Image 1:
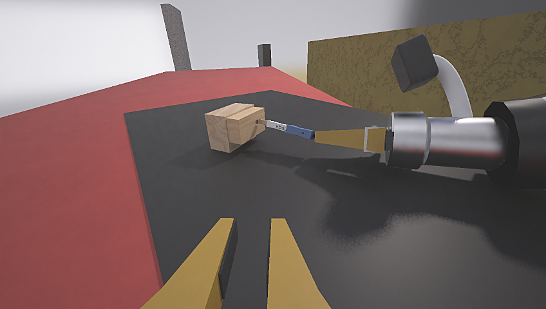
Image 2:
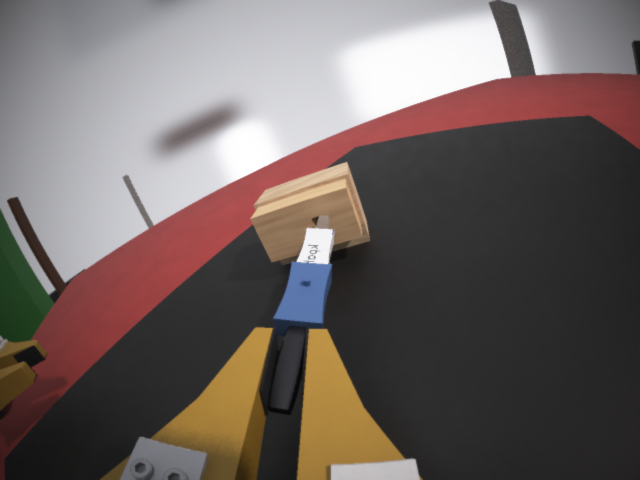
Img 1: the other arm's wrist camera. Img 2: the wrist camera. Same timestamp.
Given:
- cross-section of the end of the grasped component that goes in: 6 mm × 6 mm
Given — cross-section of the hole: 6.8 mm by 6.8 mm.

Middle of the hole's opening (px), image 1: [256, 122]
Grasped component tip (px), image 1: [259, 121]
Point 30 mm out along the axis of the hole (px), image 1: [276, 125]
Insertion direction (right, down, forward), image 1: [-0.89, -0.17, 0.43]
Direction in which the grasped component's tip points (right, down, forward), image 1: [-0.84, -0.28, 0.47]
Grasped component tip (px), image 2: [324, 219]
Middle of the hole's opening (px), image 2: [318, 221]
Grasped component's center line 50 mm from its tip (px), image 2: [310, 277]
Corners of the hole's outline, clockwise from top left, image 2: [311, 218], [322, 215], [326, 225], [315, 228]
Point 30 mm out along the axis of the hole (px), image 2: [314, 247]
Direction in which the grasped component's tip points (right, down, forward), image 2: [0.13, -0.55, 0.82]
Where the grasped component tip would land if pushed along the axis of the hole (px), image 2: [324, 218]
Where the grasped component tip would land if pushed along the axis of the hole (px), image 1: [258, 120]
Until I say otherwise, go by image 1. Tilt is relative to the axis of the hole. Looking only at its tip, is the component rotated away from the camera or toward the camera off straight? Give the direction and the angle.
Away from the camera, 3.3°
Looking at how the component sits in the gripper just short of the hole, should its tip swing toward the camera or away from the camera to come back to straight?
Its tip should swing 3.3° toward the camera.
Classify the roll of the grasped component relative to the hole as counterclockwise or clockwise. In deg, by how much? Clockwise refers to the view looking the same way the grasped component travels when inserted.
Clockwise, 19.5 deg
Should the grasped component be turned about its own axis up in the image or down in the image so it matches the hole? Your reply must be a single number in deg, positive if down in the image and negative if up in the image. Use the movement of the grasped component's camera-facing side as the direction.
19.5
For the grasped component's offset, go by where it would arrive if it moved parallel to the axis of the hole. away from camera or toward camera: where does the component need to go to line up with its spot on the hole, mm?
toward camera, 3 mm
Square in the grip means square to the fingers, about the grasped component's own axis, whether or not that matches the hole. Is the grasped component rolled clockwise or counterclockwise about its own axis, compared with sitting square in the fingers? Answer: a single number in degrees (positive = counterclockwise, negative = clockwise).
0.7
